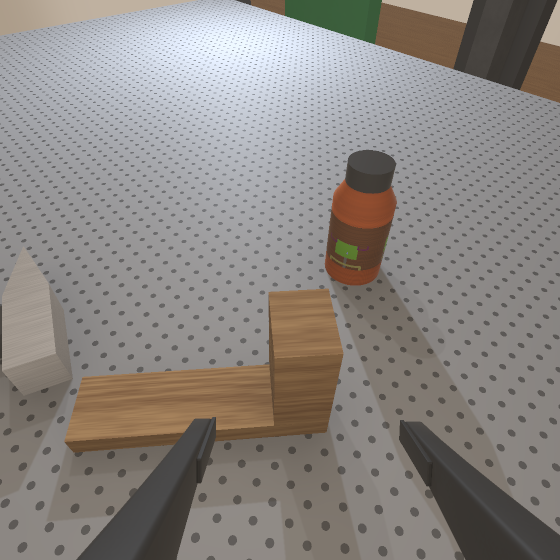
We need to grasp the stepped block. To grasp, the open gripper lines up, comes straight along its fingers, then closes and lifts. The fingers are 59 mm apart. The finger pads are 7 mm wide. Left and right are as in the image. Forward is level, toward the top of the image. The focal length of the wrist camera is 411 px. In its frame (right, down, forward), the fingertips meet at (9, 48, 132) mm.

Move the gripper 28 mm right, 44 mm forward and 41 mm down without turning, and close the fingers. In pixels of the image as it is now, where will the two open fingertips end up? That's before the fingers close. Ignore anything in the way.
(294, 374) and (420, 376)

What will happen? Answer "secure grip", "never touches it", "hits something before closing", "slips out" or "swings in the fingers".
hits something before closing

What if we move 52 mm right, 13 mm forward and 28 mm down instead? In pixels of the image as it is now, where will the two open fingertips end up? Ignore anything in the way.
(359, 426) and (509, 428)

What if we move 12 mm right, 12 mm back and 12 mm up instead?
(250, 449) and (461, 452)

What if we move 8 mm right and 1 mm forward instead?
(241, 423) and (423, 426)

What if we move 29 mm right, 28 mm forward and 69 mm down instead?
(295, 434) and (416, 435)
